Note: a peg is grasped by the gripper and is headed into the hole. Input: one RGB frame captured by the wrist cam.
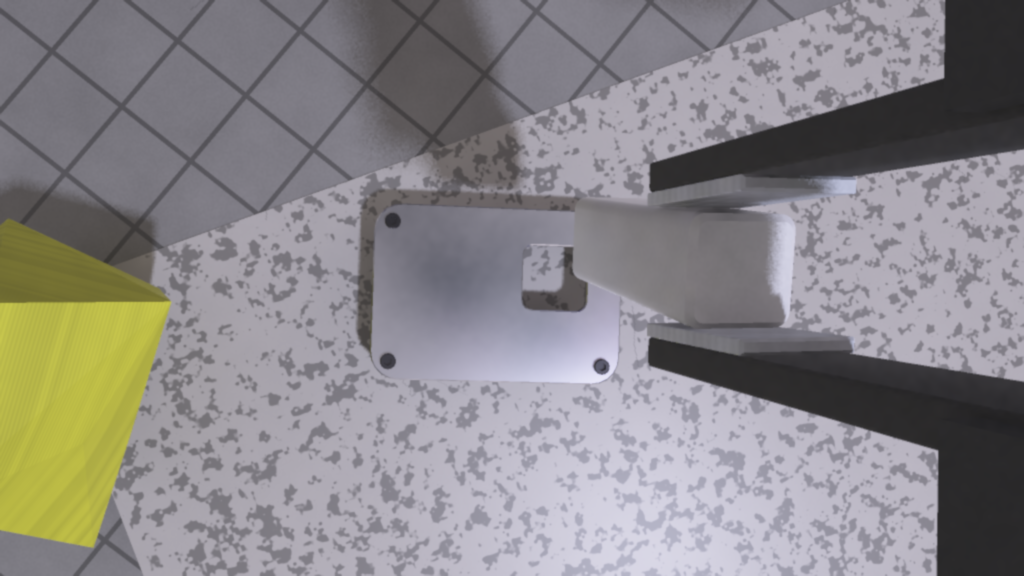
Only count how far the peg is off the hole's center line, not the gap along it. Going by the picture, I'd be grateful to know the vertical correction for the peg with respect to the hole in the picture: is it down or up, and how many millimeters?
Down, 7 mm
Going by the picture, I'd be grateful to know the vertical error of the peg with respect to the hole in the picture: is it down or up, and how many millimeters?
Up, 7 mm
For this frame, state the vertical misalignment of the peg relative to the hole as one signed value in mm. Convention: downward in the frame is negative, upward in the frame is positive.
+7 mm
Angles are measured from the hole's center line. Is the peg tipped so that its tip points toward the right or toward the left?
Its tip points toward the left.
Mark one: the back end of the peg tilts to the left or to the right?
right
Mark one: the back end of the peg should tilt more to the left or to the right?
left
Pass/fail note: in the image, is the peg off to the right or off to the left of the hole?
Off to the right
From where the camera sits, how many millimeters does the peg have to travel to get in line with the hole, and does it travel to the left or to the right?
4 mm, to the left
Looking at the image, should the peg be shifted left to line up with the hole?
Yes
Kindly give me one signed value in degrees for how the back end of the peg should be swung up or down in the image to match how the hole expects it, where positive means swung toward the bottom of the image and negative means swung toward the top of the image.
-9°
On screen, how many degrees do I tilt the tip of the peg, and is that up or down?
9°, down
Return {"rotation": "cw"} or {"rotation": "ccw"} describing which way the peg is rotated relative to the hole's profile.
{"rotation": "ccw"}
